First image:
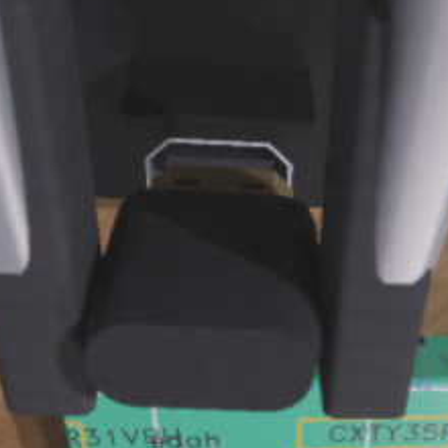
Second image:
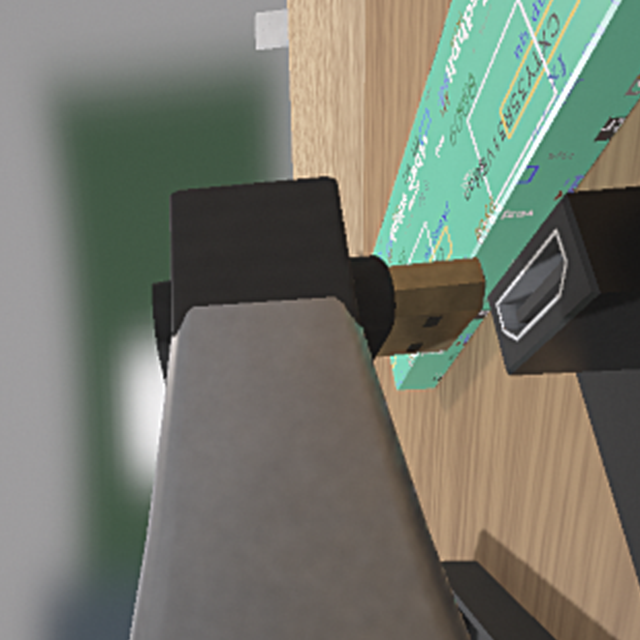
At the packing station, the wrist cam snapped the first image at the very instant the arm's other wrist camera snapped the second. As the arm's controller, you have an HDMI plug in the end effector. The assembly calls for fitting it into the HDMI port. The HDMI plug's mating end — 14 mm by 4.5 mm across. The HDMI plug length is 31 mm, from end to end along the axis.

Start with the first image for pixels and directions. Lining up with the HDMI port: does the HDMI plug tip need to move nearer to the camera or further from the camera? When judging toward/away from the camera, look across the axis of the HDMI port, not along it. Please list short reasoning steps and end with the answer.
The first image: leading end at (222, 189), HDMI port at (219, 168)
The second image: leading end at (459, 311), HDMI port at (530, 294)
Let g be the gap along the axis, d the offset away from the first image's camera, and s the offset to the right in the first image
s ≈ 0.4 mm
In the first image it looks 1.9 mm out along the axis: 0.43 g + 0.9 d = 1.9
In the second image it looks 6.3 mm out along the axis: 0.91 g + 0.17 d + 0.38 s = 6.3
Solving: g = 7.0 mm, d = -1.2 mm
Answer: further
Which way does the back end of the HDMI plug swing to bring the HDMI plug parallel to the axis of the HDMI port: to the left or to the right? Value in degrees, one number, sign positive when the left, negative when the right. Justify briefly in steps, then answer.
Leading end at (222, 189)
30 mm back along its center line: (201, 360)
If it were straight, that would be at (218, 378)
The difference has a component of 17.1 px to the left
At about 13.36 px/mm, that's 17.1 / 13.36 = 1.3 mm
Its back end leans asin(1.3 / 30) = 2° that way, so its leading end points to the right
Answer: -2
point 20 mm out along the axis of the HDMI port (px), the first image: (216, 271)
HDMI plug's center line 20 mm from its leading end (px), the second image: (265, 330)
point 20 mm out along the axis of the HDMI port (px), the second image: (329, 308)
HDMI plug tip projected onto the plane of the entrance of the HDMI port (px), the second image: (531, 307)
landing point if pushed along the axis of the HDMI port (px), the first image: (223, 157)
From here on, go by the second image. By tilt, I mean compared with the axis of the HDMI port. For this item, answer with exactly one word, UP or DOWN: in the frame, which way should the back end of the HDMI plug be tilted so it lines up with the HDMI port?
UP
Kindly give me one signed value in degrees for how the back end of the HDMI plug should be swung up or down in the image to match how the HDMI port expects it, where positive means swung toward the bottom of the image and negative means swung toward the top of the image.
-2°
